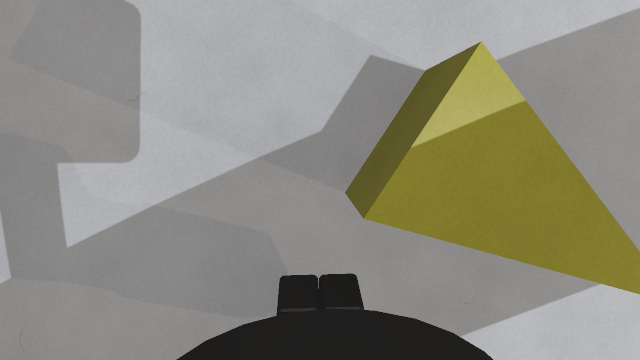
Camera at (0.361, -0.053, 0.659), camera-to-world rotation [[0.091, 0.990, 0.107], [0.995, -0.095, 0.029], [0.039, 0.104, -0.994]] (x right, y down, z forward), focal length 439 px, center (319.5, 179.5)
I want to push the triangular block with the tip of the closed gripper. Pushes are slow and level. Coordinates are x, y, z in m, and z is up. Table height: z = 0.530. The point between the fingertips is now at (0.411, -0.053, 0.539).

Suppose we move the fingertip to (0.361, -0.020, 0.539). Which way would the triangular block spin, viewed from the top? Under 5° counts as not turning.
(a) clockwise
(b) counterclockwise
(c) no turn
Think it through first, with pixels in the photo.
The push goes from (318, 308) to (420, 122).
In the photo, it goes mostly up.
The center of mass is at (473, 181). Projected to the push's height, it's at (458, 177).
The push's line passes left of the center of mass.
Pushing up, left of the center of mass, turns it clockwise.
Answer: a
